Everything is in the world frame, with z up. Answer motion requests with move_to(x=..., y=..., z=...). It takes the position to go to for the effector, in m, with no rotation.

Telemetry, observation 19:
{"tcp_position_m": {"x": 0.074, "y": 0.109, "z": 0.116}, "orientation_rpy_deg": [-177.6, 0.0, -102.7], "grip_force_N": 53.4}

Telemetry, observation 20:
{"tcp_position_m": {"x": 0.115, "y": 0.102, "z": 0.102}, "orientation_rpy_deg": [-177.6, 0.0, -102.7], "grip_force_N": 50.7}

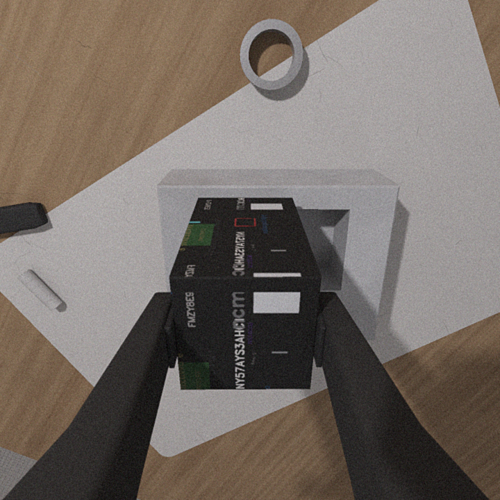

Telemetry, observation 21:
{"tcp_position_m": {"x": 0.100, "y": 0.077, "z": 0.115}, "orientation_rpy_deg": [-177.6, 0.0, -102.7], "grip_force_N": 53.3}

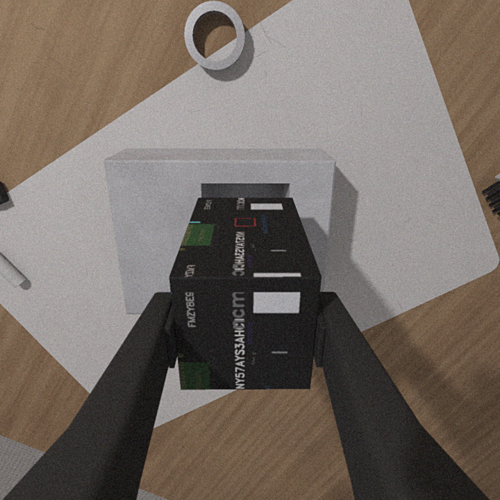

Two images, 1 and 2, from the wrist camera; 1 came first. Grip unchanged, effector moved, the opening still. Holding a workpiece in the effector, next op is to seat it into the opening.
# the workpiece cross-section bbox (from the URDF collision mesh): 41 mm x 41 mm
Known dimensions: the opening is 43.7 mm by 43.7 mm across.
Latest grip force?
53.3 N
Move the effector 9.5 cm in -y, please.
move_to(x=0.100, y=-0.018, z=0.115)
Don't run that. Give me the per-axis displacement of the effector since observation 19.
{"x": 0.026, "y": -0.032, "z": -0.001}
